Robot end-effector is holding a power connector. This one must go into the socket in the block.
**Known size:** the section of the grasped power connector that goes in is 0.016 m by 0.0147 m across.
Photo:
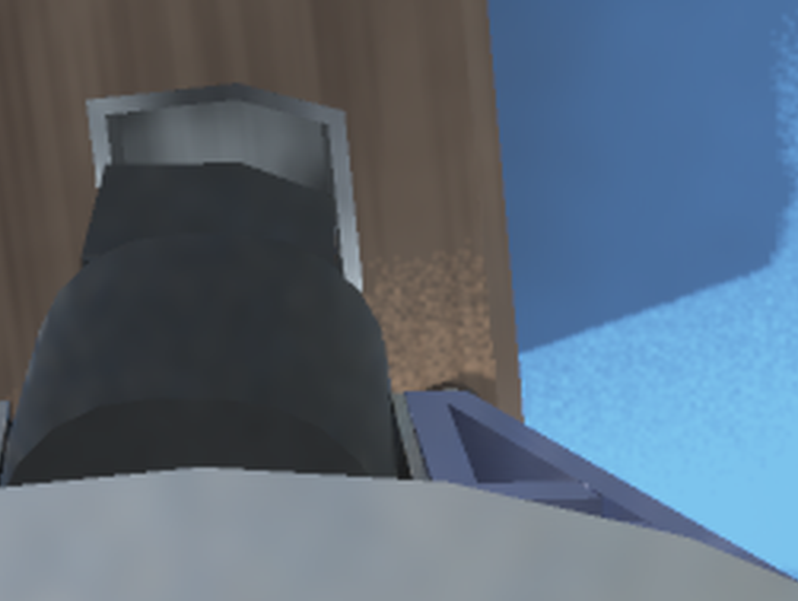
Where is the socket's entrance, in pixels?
[227, 214]

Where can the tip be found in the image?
[222, 277]

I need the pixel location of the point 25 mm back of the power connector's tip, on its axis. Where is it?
[204, 452]

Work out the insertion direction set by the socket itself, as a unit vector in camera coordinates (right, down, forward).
[0.05, -0.25, 0.97]

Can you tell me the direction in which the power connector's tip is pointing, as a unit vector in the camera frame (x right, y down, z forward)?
[0.11, -0.29, 0.95]

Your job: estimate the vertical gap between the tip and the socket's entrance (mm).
11 mm

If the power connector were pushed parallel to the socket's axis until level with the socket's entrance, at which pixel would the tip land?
[219, 223]

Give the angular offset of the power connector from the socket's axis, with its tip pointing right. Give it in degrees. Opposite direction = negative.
3.6

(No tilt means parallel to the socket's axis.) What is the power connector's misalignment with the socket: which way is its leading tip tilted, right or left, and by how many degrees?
Right, 3.6 degrees

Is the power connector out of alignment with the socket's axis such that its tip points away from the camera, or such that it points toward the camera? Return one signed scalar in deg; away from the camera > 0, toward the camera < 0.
-1.9

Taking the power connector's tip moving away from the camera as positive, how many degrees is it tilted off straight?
-1.9°

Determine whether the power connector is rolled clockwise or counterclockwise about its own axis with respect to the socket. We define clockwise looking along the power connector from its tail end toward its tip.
Clockwise
